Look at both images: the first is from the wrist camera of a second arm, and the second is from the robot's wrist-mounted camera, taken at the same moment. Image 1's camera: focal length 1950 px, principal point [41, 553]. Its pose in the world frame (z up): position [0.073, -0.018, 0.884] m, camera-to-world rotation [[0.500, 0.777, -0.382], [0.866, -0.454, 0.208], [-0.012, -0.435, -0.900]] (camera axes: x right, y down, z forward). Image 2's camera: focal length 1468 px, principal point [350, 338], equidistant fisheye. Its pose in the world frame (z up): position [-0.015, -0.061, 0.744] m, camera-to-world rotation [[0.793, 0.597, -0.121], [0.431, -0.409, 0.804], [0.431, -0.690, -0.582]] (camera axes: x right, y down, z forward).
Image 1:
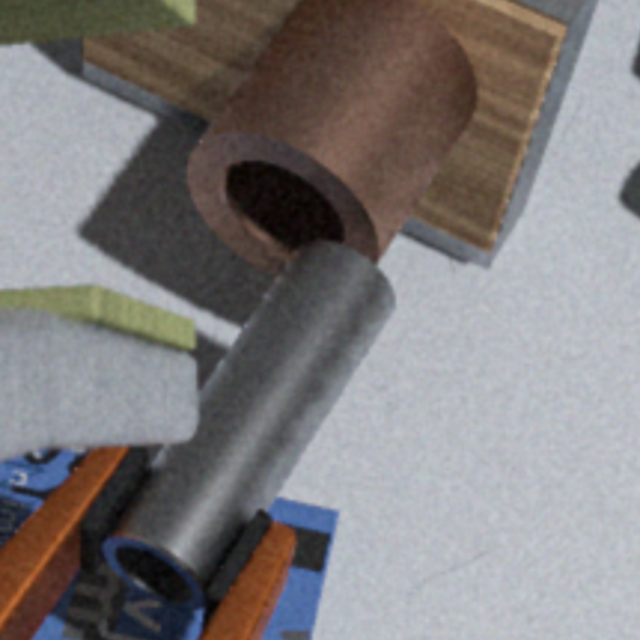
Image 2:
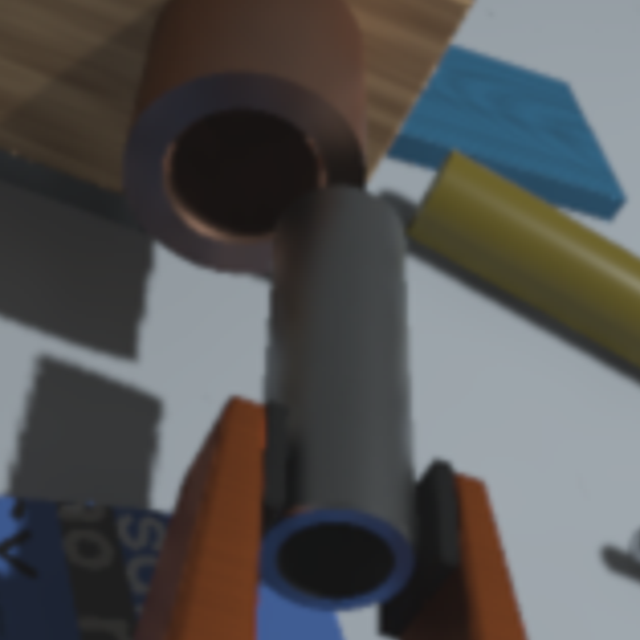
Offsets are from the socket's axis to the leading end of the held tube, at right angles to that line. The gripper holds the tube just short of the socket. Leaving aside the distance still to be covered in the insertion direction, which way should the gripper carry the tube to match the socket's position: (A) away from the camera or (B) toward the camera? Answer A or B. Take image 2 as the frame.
B
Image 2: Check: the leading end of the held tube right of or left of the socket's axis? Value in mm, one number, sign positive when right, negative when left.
13.2
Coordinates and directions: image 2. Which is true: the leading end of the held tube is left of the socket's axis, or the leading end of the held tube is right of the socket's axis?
Right
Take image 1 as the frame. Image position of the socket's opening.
[281, 213]
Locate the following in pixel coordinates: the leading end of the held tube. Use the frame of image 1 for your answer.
[343, 282]
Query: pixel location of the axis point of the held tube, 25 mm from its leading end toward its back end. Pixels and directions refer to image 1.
[262, 406]
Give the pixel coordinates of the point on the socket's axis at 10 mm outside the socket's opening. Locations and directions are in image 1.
[249, 260]
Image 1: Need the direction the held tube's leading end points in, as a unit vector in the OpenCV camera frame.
[0.52, -0.77, 0.37]
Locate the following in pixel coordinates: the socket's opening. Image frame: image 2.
[243, 178]
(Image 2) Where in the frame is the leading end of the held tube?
[339, 239]
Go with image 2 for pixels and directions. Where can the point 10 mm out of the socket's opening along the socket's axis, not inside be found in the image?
[239, 221]
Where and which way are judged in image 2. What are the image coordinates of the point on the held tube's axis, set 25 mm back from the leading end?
[337, 363]
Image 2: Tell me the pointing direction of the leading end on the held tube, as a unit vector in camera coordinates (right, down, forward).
[0.00, -0.64, 0.77]
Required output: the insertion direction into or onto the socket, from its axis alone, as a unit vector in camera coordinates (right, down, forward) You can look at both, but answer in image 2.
[0.00, -0.64, 0.77]
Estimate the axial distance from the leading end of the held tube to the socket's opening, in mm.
6.4
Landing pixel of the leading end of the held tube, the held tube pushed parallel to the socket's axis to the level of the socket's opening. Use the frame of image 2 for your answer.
[339, 212]
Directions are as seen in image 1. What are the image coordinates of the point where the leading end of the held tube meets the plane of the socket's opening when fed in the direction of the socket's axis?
[363, 251]
